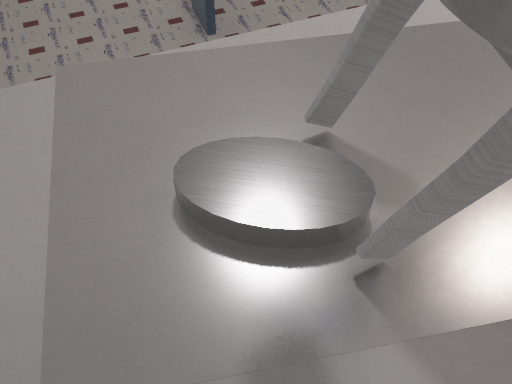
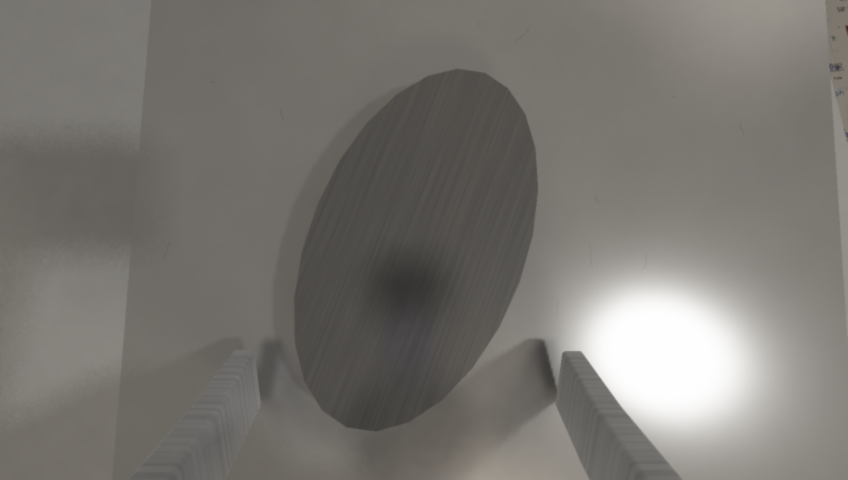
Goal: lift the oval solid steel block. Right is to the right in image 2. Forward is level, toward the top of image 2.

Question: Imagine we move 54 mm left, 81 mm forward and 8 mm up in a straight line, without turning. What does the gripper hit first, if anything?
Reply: The oval solid steel block
